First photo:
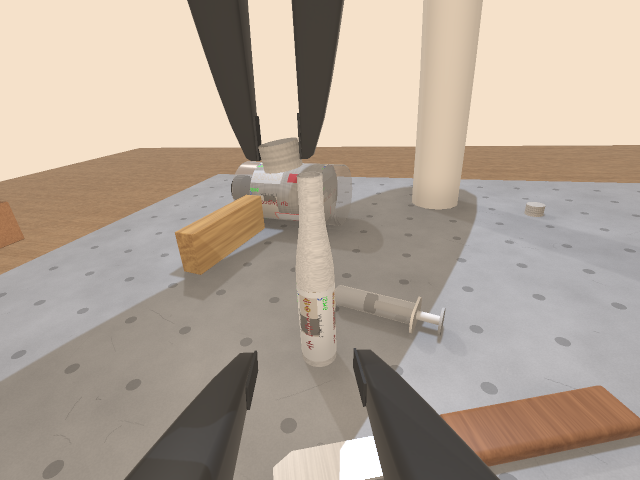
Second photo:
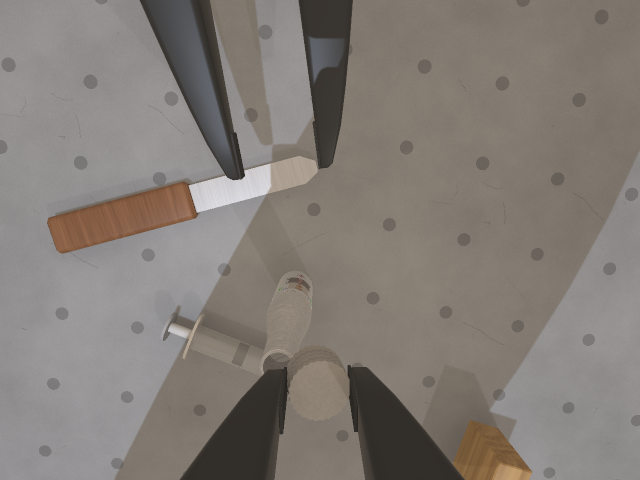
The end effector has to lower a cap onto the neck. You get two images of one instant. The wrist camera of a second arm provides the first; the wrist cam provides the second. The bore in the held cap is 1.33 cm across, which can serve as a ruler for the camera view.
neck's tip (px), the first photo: (309, 174)
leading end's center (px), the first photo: (283, 167)
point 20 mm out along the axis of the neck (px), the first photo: (306, 127)
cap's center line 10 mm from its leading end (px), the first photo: (278, 145)
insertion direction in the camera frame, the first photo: [0.06, 0.91, 0.42]
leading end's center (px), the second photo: (314, 372)
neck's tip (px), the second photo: (277, 367)
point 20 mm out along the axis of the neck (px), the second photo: (270, 402)
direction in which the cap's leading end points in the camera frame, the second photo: [-0.15, -0.11, 0.98]
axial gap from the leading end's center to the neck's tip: 3.3 mm
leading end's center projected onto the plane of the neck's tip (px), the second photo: (314, 367)
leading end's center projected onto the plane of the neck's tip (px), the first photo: (284, 175)

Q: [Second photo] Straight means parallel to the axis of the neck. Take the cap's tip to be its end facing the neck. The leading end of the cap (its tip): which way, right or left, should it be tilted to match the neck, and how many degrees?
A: Right, 8°
